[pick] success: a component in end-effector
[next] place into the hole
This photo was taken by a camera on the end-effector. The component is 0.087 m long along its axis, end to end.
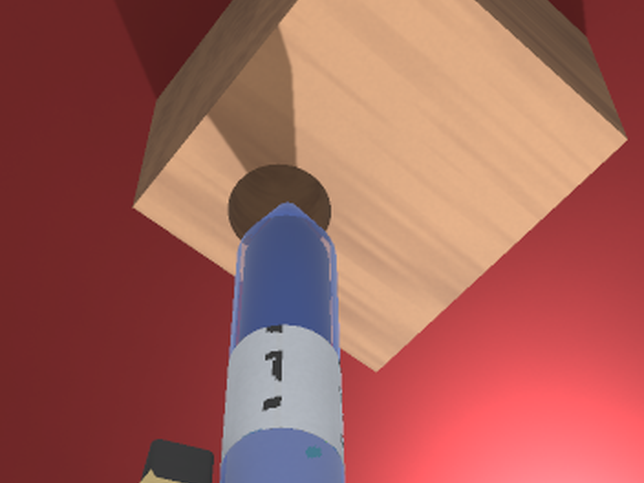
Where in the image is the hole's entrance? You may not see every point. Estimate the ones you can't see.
(279, 211)
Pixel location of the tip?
(287, 213)
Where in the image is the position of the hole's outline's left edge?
(227, 209)
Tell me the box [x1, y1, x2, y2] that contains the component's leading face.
[275, 202, 299, 223]
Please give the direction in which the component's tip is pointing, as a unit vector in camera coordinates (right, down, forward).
[0.00, -0.70, 0.72]
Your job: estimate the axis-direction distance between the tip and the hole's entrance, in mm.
0.2 mm
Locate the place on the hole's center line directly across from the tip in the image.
(279, 212)
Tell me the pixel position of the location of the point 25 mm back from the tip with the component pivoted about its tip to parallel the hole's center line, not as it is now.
(284, 298)
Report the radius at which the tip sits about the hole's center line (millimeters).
1.4 mm
